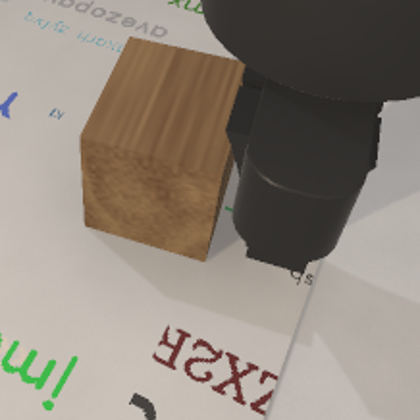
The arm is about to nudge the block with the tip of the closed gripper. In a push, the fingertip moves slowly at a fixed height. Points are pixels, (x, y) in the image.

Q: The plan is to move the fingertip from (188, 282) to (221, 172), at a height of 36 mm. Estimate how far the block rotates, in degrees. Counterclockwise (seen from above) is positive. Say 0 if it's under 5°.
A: 22
